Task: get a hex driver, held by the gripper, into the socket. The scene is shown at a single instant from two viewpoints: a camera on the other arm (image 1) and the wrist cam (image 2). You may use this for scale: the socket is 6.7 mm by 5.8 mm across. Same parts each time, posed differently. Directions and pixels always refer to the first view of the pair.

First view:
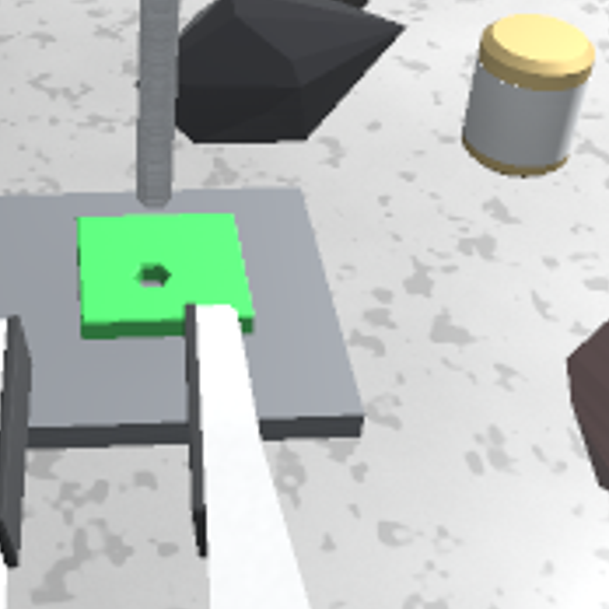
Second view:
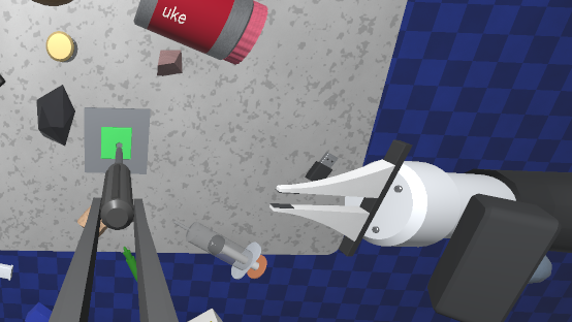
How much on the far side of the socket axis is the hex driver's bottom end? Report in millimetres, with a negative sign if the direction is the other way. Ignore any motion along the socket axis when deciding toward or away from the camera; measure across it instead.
0.0
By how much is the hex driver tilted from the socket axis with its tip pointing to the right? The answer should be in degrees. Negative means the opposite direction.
0
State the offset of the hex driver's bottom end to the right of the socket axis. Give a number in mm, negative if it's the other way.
0.0
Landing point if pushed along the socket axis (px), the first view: (151, 275)

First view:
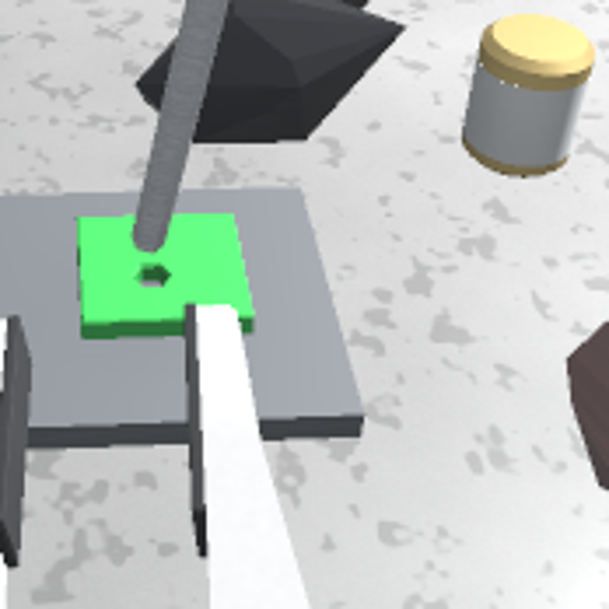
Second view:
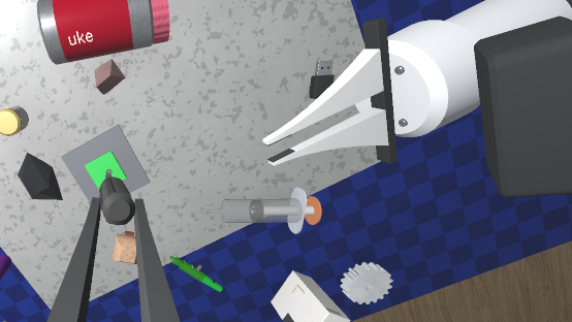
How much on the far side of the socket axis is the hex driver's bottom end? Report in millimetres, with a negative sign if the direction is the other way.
+1.5
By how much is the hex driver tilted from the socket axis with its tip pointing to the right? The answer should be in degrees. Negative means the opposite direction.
-8
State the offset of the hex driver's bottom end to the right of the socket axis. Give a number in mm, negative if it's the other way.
-0.9
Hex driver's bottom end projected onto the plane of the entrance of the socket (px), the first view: (146, 269)

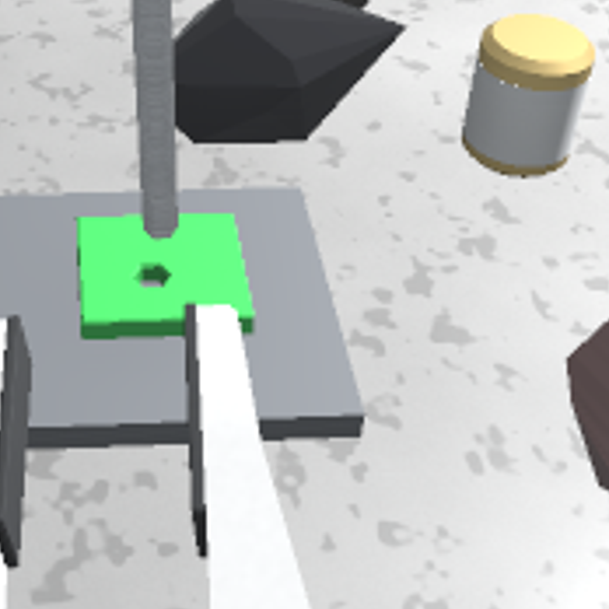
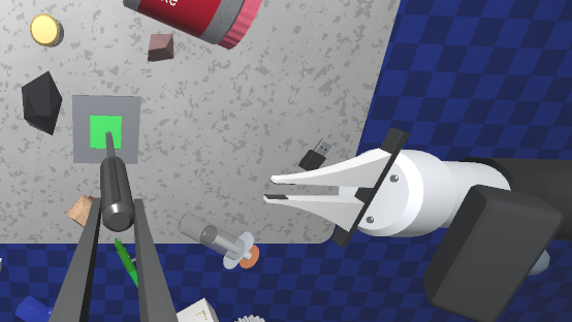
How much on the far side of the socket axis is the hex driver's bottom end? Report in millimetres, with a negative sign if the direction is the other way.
+0.2
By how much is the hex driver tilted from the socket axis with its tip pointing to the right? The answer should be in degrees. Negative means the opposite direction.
+3
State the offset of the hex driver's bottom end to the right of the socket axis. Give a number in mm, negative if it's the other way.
+1.4
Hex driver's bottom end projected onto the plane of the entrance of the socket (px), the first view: (159, 274)
